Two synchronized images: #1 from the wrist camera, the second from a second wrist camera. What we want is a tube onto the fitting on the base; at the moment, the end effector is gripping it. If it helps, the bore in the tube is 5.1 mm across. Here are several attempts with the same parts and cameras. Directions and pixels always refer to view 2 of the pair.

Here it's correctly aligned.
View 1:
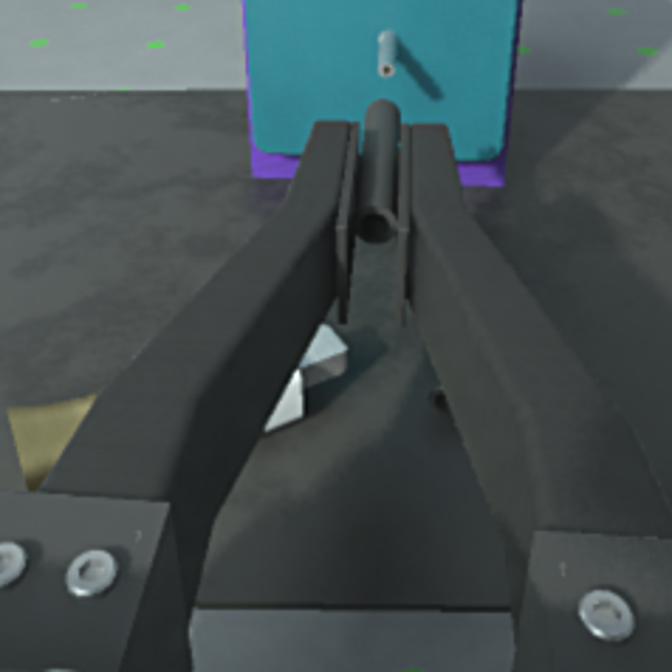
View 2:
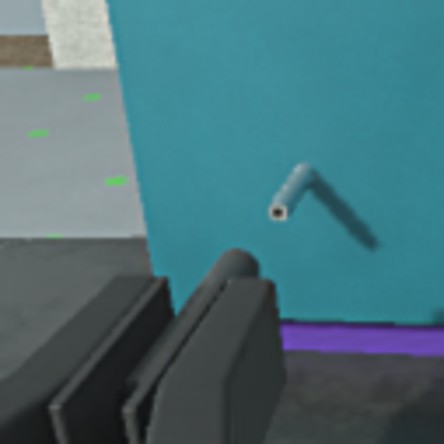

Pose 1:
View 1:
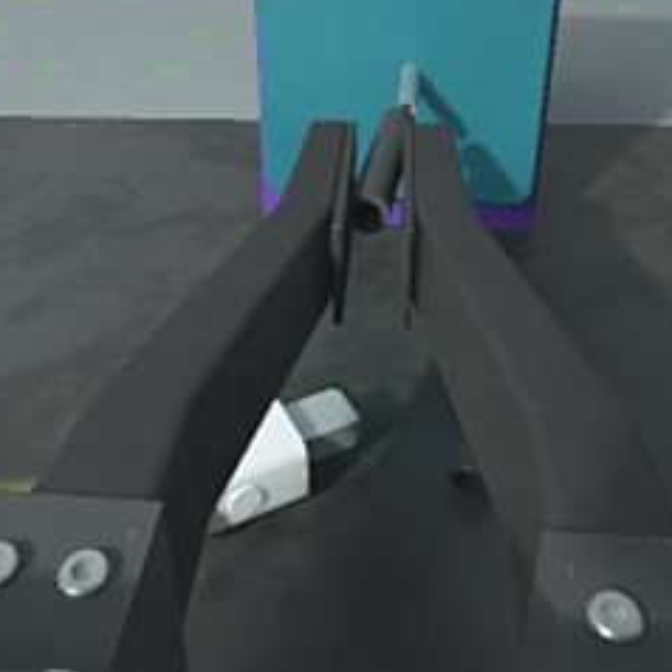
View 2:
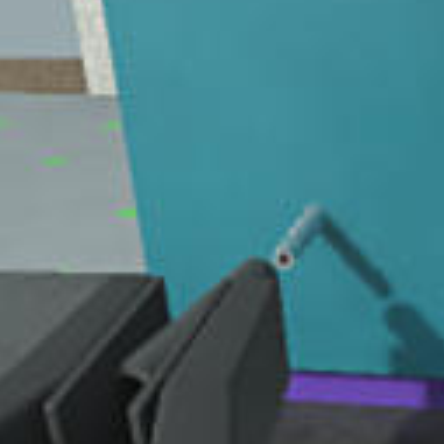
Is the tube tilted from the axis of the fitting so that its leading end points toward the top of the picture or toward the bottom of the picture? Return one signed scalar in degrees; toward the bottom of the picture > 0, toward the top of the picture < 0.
3

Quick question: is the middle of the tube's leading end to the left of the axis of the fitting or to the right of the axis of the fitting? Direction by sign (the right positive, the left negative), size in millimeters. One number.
-2

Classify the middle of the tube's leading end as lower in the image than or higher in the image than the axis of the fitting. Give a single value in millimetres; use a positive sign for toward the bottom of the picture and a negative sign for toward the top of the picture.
0

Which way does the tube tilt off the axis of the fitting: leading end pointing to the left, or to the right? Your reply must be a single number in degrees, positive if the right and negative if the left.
4
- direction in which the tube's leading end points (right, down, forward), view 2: [0.20, -0.38, 0.90]

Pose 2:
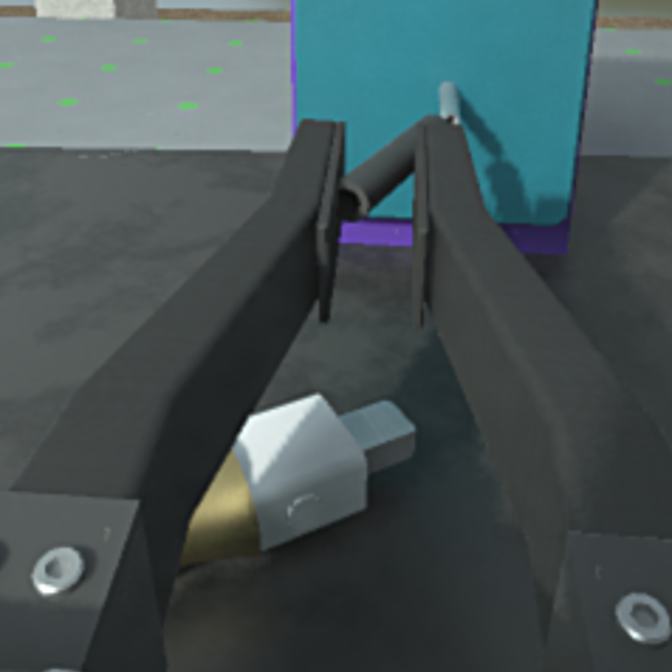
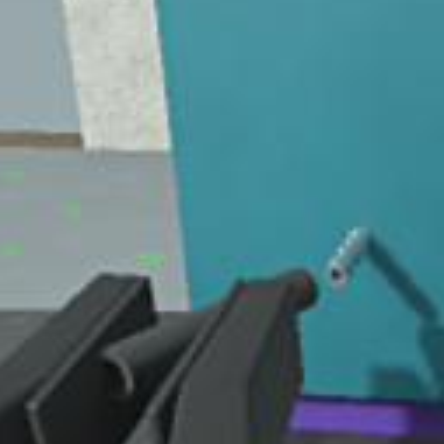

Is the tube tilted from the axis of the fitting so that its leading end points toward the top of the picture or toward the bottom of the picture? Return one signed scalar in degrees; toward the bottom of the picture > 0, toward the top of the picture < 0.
2

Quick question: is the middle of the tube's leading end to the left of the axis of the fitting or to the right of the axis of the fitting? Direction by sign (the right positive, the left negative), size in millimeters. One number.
-4

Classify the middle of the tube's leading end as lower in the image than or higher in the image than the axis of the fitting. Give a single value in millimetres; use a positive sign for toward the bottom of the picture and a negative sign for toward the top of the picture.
-1

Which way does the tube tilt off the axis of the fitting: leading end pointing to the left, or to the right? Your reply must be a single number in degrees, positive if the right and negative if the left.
20
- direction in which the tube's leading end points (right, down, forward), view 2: [0.45, -0.30, 0.84]

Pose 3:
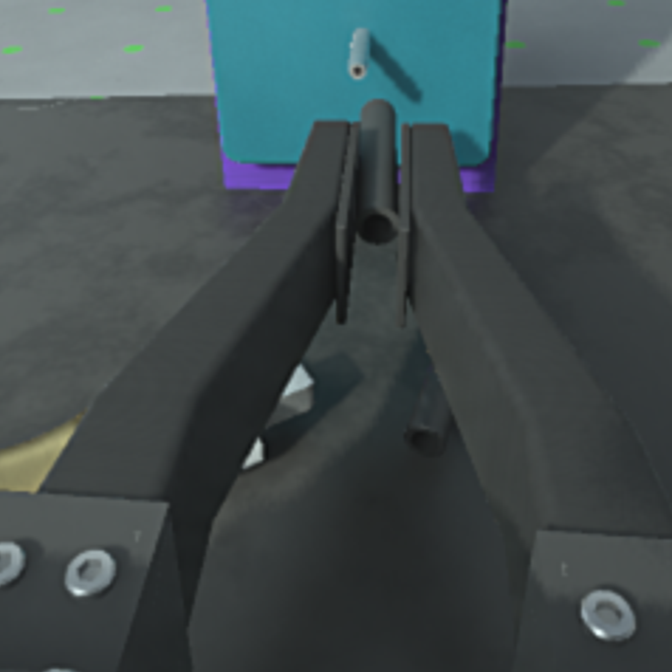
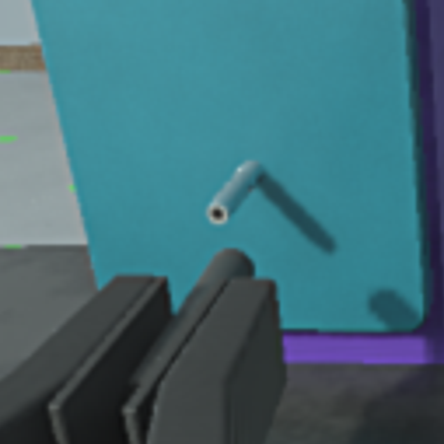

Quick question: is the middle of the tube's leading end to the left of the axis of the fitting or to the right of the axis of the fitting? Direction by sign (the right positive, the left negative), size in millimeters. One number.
5

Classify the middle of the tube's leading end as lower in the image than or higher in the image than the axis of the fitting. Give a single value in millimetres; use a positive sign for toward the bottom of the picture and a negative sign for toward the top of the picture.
6
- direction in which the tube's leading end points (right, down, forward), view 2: [0.06, -0.47, 0.88]

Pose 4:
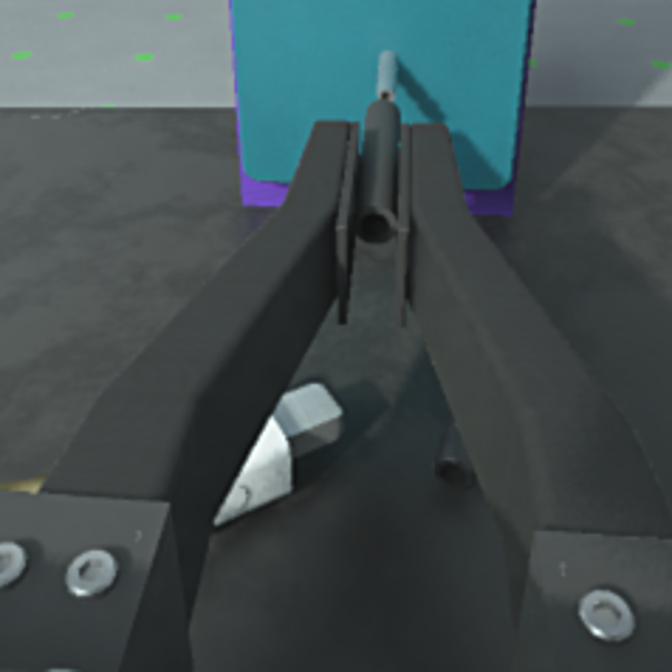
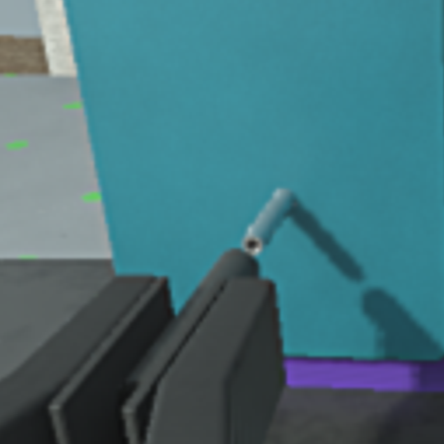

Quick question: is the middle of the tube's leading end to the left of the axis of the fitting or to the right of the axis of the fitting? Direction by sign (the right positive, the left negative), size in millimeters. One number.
0

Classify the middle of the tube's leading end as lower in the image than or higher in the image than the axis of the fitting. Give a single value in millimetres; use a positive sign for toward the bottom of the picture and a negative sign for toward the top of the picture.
1
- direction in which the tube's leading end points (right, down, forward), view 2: [0.09, -0.46, 0.88]

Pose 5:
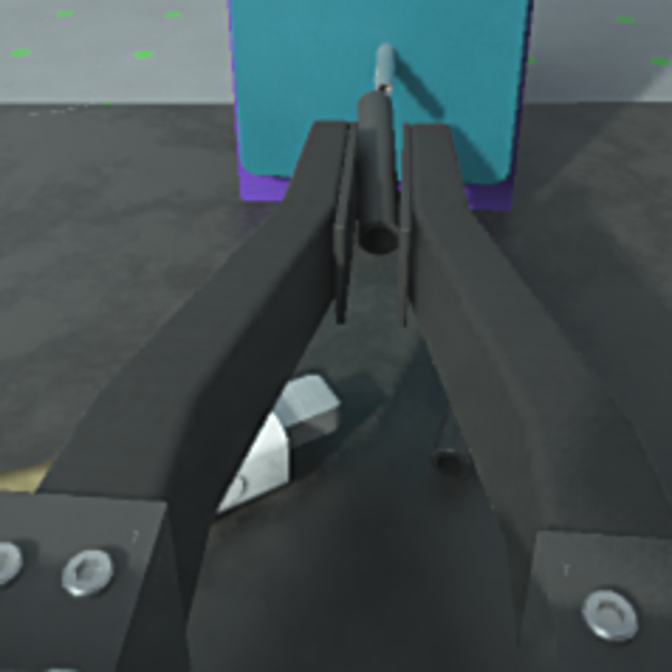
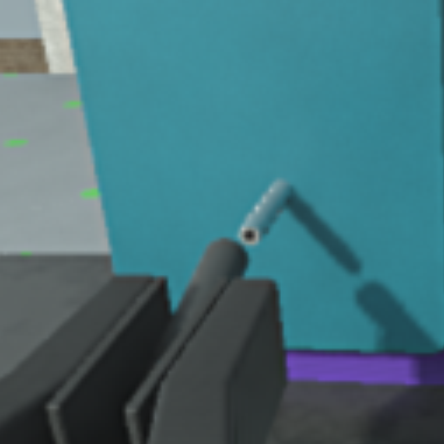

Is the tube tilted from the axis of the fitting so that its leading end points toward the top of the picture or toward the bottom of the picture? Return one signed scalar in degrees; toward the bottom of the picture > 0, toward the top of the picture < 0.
-6

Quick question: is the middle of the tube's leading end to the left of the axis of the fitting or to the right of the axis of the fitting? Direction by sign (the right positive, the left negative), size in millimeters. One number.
-2

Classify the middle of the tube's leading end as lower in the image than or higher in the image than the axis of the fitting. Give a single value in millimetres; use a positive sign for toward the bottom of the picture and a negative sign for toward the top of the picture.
1

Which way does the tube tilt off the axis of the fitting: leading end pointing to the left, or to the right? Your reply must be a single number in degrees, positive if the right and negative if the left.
-3
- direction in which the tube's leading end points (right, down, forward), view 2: [0.03, -0.56, 0.83]
